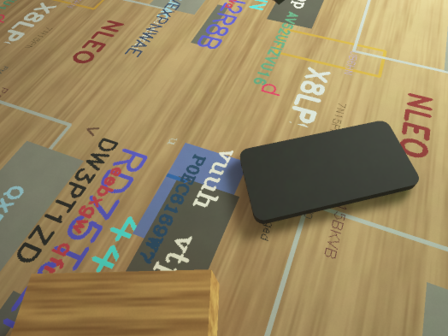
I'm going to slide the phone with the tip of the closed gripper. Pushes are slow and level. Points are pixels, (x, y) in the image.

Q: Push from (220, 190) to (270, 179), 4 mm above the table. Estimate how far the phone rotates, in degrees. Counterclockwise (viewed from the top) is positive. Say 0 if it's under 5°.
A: 0
